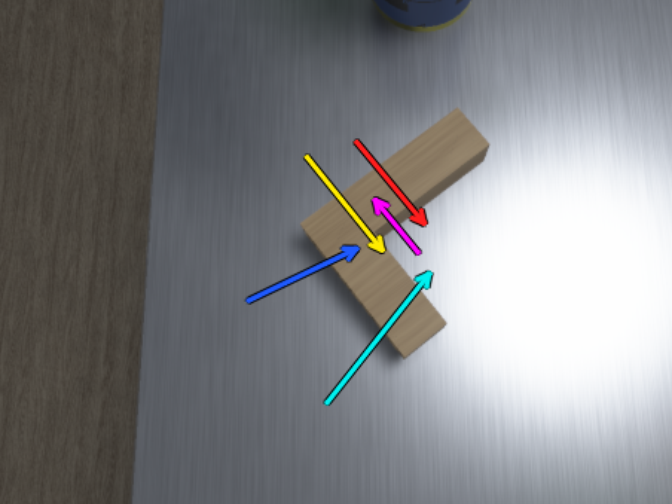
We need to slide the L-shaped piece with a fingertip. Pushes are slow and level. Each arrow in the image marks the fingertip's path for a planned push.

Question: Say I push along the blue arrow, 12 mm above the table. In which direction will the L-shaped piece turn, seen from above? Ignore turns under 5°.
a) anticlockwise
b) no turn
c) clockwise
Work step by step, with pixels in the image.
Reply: The push goes from [248, 300] to [356, 248].
In the image, it goes mostly right.
The center of mass is at [393, 228].
The push's line passes through the center of mass.
Pushing right, through the center of mass, slides it with almost no turn.
Answer: b
